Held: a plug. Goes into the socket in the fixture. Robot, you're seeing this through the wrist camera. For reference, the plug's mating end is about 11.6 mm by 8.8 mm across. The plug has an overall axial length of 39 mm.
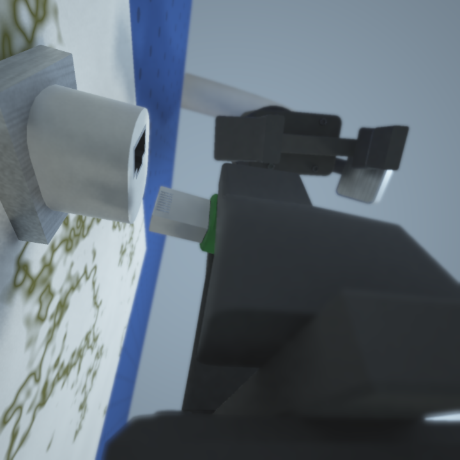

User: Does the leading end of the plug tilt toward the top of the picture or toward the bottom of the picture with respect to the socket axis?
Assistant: Up

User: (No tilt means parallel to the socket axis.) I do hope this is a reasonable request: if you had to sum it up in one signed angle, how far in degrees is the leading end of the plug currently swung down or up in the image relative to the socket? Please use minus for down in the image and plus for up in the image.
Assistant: +4°

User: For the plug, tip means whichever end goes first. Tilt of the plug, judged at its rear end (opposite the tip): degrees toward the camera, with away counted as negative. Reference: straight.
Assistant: -3°

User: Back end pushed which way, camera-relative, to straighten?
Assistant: Toward the camera.

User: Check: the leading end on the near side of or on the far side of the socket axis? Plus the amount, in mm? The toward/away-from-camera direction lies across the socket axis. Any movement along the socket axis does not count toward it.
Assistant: Near side, 3.4 mm

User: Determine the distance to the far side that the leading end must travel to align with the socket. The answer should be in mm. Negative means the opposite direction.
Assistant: 3.4
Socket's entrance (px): (139, 150)
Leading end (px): (154, 207)
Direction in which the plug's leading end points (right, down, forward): [-0.94, -0.24, -0.26]
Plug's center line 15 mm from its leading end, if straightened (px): (207, 217)
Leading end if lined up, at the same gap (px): (164, 156)
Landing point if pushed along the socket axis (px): (129, 202)
